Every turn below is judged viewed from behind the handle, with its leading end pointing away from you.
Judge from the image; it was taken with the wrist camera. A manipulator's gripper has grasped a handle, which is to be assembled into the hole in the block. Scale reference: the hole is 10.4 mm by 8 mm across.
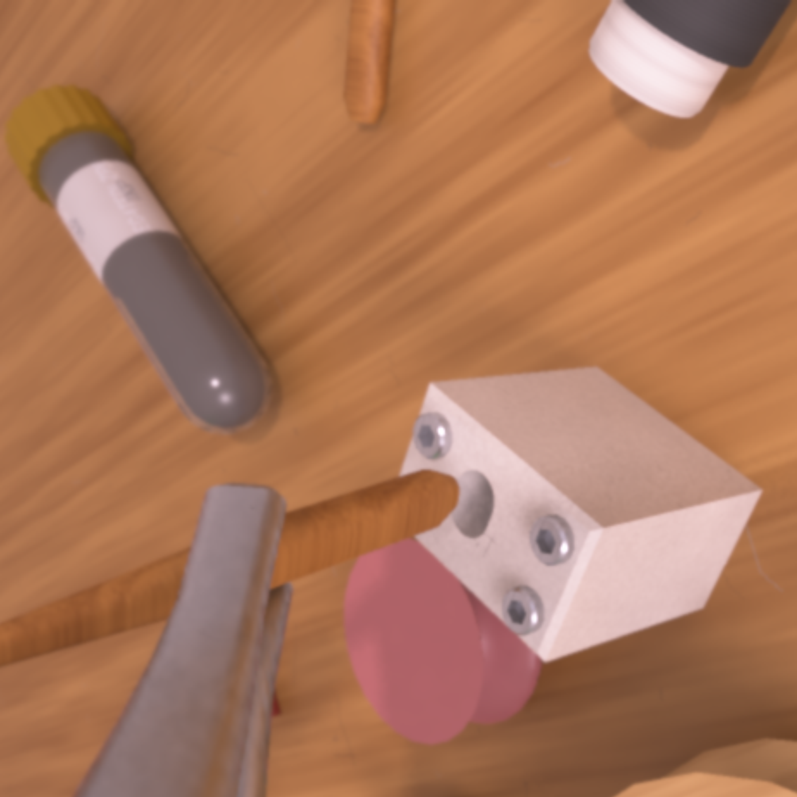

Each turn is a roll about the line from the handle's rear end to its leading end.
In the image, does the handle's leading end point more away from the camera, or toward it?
away

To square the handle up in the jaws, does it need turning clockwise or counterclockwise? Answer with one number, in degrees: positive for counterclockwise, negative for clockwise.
-10
